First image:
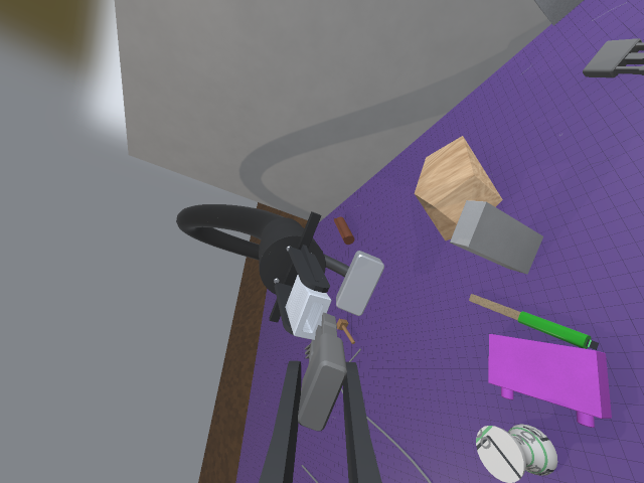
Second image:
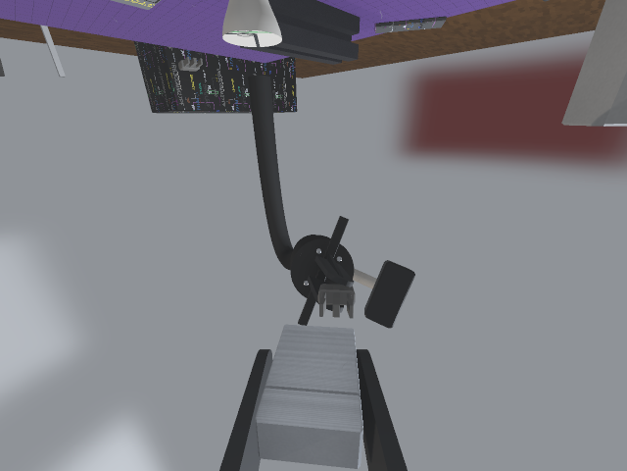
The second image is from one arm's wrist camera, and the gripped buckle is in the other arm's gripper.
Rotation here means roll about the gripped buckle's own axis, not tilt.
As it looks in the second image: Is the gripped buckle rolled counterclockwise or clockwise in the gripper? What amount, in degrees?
counterclockwise, 20.5°
